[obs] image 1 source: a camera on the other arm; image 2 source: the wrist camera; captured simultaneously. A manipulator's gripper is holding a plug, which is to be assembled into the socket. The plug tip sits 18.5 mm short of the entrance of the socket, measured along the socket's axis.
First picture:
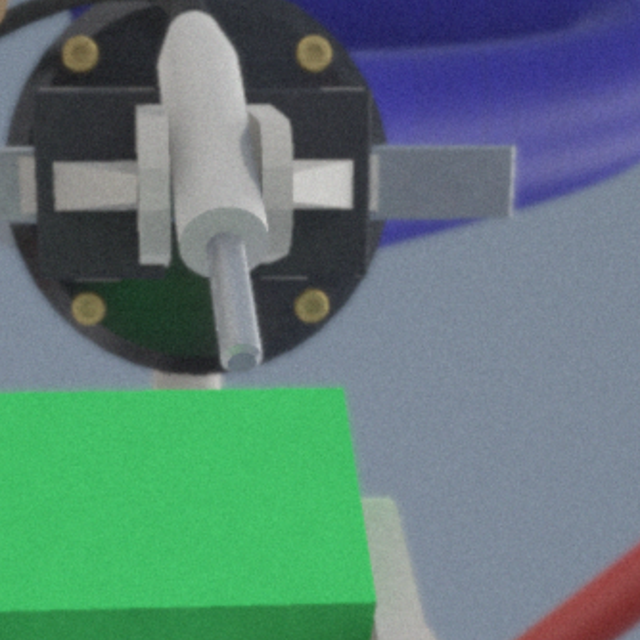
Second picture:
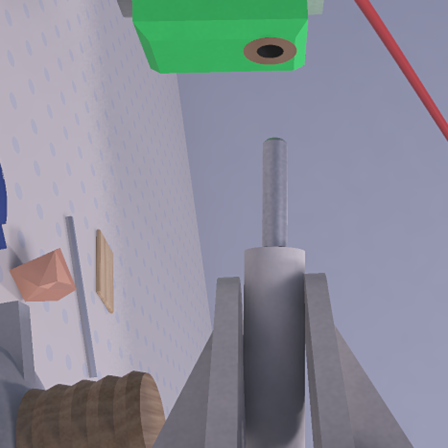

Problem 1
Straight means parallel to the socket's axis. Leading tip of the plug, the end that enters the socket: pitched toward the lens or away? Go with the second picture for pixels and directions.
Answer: Toward the lens
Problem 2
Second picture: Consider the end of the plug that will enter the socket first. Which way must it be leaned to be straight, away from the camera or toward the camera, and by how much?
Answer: Away from the camera, 3°
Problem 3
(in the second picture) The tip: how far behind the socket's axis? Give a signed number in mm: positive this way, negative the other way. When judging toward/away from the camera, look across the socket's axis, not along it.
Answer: -6.0
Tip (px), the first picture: (242, 363)
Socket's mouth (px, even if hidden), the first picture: (256, 453)
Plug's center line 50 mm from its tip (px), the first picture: (198, 71)
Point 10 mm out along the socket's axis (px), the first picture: (249, 374)
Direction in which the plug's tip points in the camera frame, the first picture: [0.10, 0.78, -0.62]
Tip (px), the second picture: (275, 140)
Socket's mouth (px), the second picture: (270, 51)
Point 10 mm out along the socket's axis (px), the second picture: (272, 106)
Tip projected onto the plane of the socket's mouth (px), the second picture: (269, 32)
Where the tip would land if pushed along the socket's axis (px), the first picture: (253, 502)
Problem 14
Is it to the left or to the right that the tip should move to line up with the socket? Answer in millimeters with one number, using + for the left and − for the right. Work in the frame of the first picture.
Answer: -0.6
